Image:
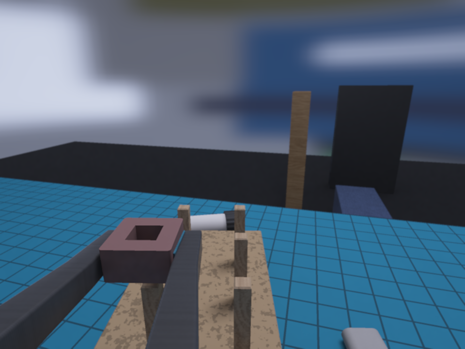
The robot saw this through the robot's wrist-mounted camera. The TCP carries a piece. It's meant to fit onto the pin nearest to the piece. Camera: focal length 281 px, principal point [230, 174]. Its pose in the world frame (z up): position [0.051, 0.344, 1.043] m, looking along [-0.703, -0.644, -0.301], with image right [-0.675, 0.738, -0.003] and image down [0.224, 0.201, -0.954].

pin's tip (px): [151, 280]
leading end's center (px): [148, 262]
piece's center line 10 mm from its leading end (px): [146, 241]
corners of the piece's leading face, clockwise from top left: [128, 245], [184, 246], [172, 284], [102, 283]
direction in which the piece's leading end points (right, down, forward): [0.00, 0.95, 0.30]
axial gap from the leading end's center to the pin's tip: 10.8 mm
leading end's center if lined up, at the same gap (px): [149, 259]
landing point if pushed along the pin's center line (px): [150, 284]
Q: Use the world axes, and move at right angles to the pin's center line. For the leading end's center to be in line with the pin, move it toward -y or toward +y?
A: -y
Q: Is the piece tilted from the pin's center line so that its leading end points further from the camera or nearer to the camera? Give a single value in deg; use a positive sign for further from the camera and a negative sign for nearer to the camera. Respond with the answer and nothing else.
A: 0
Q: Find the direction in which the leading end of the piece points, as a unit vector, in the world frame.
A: [0.01, 0.00, -1.00]
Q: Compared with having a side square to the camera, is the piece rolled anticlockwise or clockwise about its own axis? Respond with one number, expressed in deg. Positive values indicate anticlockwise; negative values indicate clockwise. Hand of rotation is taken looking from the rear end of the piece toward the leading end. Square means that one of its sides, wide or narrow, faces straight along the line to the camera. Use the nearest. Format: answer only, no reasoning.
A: -20
